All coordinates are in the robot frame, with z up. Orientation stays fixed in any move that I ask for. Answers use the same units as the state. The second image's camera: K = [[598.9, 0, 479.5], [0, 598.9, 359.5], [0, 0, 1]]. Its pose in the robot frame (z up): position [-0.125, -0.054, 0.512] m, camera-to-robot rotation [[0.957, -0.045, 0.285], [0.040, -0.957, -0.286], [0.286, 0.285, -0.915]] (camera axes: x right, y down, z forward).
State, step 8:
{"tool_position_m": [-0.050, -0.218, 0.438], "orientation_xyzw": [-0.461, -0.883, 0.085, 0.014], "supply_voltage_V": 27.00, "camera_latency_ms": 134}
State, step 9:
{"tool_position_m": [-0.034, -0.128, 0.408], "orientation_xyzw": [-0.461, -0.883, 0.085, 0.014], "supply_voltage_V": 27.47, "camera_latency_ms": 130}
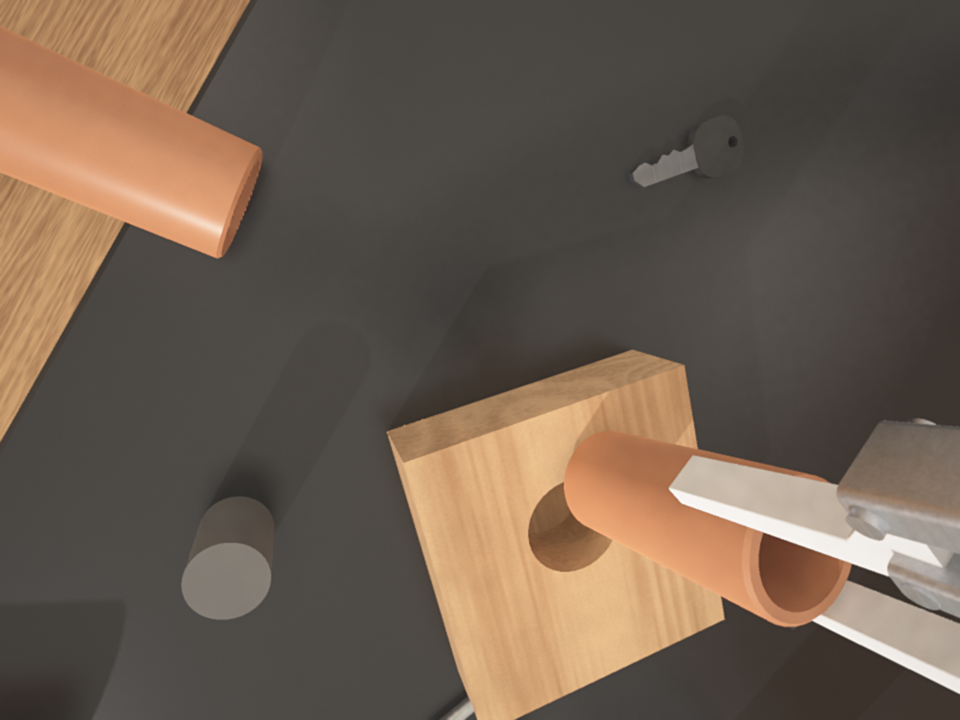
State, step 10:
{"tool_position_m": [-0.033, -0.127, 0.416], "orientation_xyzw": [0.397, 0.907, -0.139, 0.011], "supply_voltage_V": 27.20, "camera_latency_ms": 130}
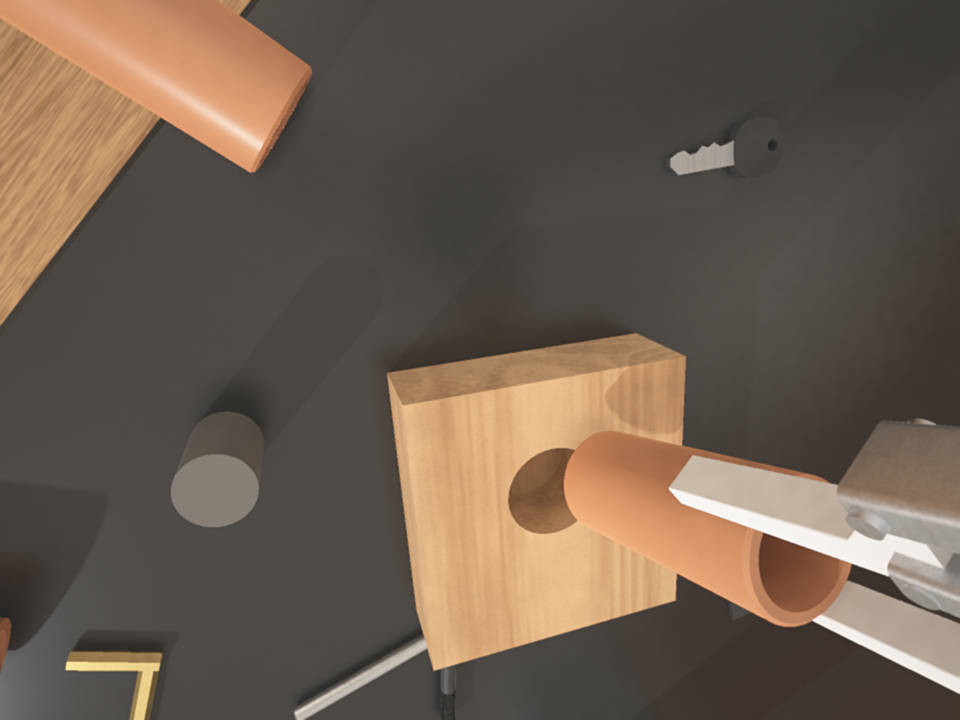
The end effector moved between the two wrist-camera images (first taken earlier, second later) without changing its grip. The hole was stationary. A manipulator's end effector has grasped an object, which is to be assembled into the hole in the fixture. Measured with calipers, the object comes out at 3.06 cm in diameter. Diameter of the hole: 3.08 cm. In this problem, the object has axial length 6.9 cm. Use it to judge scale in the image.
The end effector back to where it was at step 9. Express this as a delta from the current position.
[-0.001, -0.001, -0.008]
